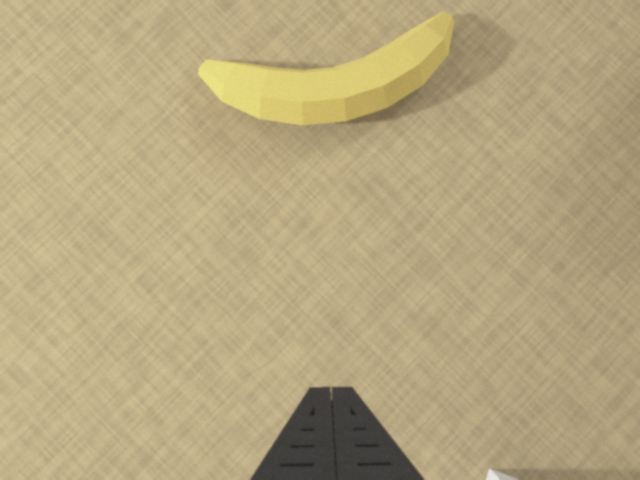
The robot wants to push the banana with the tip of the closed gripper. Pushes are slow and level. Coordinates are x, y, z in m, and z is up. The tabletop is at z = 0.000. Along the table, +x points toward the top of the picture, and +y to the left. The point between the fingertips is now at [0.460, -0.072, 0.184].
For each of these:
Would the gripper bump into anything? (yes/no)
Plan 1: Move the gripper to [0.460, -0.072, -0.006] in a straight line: yes
